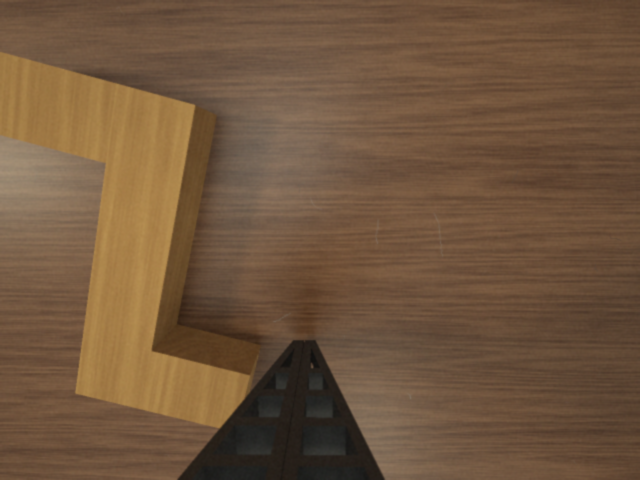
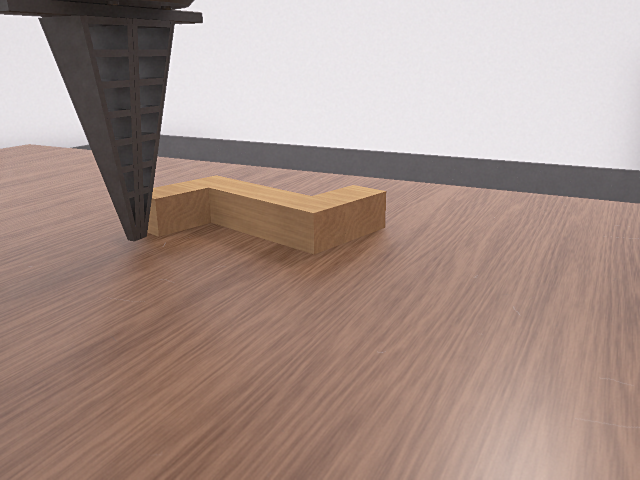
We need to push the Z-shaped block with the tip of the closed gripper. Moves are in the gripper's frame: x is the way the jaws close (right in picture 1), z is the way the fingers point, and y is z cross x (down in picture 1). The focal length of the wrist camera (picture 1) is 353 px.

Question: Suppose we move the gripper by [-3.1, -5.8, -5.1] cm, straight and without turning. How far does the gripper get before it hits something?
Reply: All the way
